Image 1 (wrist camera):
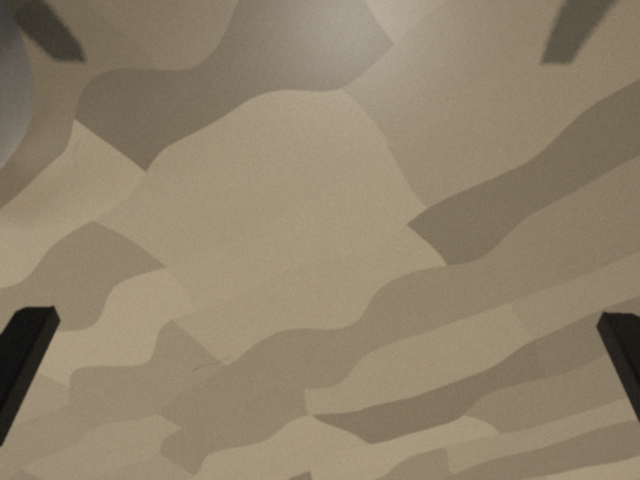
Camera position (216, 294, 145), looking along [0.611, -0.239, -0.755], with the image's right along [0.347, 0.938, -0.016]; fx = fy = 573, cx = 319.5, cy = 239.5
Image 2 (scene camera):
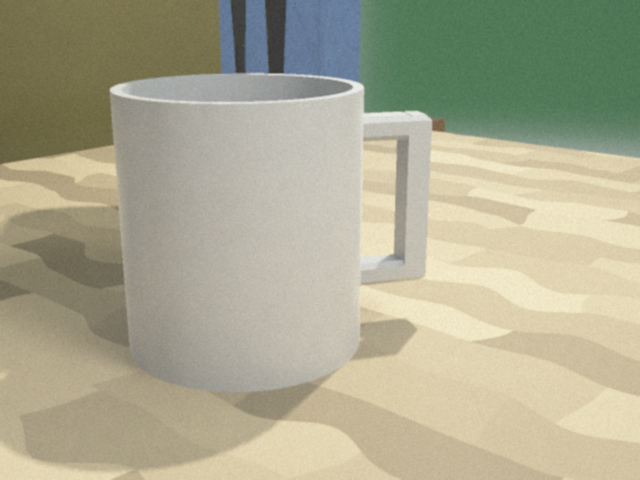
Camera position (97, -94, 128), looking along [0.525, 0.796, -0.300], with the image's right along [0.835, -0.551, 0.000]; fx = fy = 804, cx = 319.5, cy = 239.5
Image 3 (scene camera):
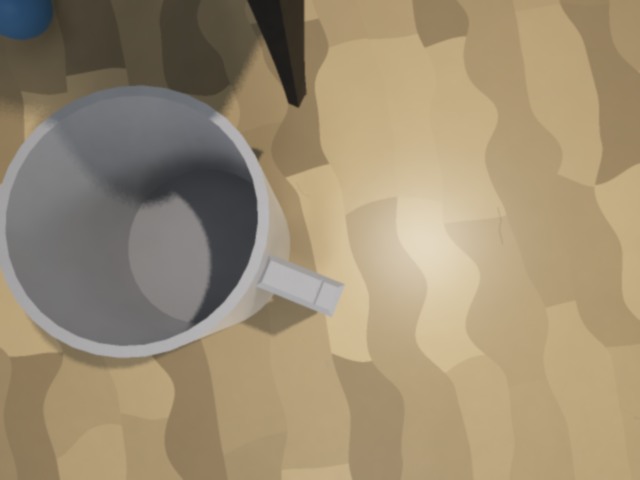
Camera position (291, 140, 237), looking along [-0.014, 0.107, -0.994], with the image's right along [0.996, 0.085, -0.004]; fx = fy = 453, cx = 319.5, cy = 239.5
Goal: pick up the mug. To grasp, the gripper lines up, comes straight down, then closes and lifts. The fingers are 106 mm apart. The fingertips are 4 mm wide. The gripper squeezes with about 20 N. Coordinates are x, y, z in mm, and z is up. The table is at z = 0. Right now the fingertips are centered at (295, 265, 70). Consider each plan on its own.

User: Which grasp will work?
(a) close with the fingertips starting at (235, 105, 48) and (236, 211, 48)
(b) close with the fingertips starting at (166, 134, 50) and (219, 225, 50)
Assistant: (a)

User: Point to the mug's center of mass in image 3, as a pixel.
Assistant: (196, 242)

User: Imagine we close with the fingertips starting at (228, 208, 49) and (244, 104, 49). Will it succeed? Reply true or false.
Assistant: true

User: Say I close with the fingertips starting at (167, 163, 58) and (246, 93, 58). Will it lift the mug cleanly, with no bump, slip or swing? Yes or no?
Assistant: No

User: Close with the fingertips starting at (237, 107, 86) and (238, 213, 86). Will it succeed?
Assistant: Yes

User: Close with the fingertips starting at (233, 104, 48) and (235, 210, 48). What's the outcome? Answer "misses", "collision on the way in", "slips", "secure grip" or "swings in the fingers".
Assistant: secure grip
